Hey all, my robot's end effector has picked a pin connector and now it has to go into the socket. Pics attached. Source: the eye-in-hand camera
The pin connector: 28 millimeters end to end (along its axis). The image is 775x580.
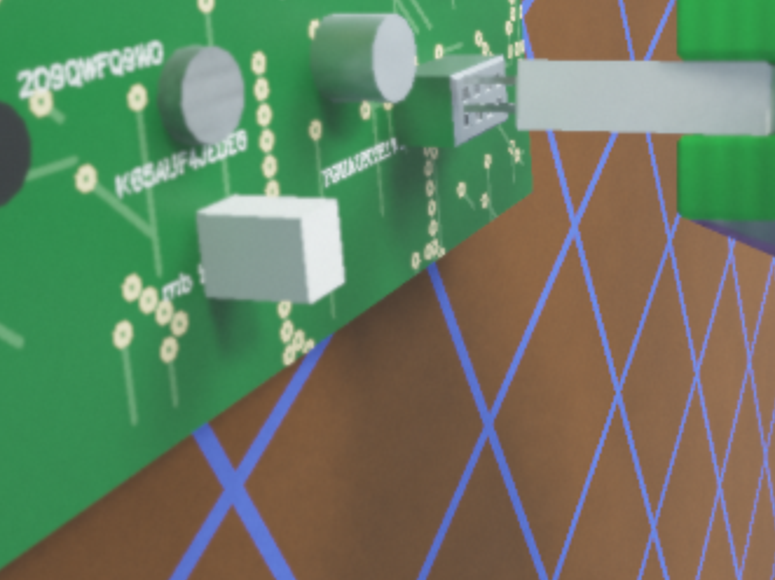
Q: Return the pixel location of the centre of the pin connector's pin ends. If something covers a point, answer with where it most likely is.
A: [482, 93]

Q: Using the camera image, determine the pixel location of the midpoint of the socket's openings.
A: [483, 99]

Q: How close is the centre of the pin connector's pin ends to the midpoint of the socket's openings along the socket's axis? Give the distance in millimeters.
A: 2.3 mm

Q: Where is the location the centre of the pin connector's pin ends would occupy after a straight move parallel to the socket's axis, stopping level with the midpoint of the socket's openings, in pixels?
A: [459, 93]

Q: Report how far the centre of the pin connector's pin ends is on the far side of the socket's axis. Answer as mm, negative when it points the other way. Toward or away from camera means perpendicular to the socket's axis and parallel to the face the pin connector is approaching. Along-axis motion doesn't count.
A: -5.4

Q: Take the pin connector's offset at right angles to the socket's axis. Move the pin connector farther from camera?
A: Yes

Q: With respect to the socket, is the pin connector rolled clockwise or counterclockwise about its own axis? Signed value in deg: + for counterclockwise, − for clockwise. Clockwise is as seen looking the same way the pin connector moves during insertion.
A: -11

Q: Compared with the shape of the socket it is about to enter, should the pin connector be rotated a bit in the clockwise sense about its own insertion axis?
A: No
